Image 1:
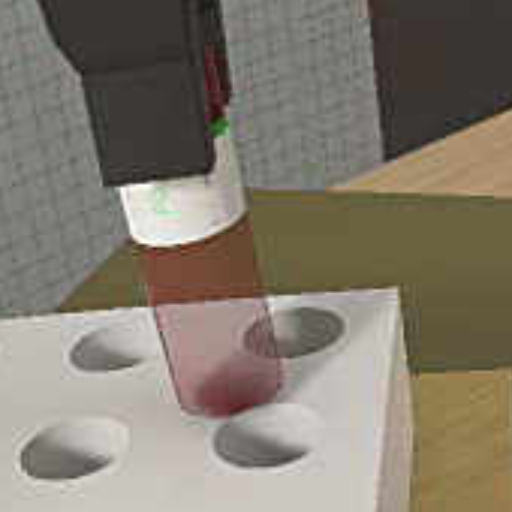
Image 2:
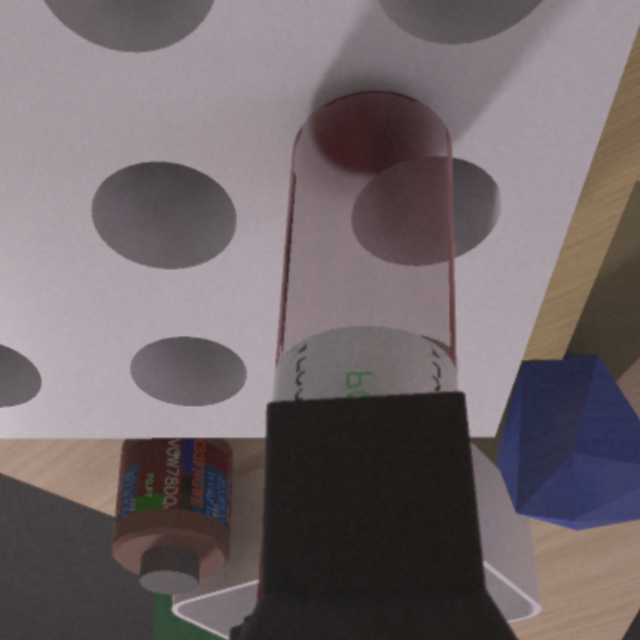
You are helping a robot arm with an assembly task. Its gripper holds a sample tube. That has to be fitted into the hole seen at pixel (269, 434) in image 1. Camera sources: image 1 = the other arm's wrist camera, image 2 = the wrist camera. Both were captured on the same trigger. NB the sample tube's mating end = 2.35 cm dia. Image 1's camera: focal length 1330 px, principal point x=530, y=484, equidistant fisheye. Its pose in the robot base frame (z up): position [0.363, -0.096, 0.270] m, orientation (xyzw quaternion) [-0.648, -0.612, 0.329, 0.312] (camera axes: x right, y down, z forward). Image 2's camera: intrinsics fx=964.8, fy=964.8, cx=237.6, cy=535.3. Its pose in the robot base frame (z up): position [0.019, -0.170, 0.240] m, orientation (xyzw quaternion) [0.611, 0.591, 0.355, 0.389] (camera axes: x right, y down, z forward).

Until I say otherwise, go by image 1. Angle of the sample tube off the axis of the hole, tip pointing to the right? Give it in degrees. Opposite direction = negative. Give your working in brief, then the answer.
Tip at x=231, y=390
30 mm back along its center line: x=199, y=267
If it were straight, that would be at x=208, y=265
The difference has a component of 8.4 px to the left
At about 4.89 px/mm, that's 8.4 / 4.89 = 1.7 mm
Its back end leans asin(1.7 / 30) = 3° that way, so its tip points to the right
=> +3
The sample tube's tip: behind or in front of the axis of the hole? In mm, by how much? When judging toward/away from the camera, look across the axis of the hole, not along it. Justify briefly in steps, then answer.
Image 1: tip at x=231, y=390, hole at x=269, y=434
Image 2: tip at x=371, y=153, hole at x=425, y=214
Let g be the gap along the axis, d the offset away from image 1's camera, and s the offset to the right in image 1
s ≈ -6.1 mm
In image 1 it looks 10.9 mm out along the axis: 0.84 g + 0.54 d + 0.01 s = 10.9
In image 2 it looks -9.8 mm out along the axis: 0.72 g - 0.7 d - 0.04 s = -9.8
Solving: g = 2.3 mm, d = 16.7 mm
=> 16.7 mm behind
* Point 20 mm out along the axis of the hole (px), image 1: x=254, y=350
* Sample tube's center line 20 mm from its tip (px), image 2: x=368, y=257
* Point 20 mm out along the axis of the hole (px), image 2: x=433, y=312
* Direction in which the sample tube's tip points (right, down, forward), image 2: [0.08, -0.90, 0.43]
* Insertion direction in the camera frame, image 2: [0.03, -0.89, 0.45]
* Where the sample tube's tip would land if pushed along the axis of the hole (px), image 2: x=370, y=142
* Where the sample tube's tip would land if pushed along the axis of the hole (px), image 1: x=233, y=399
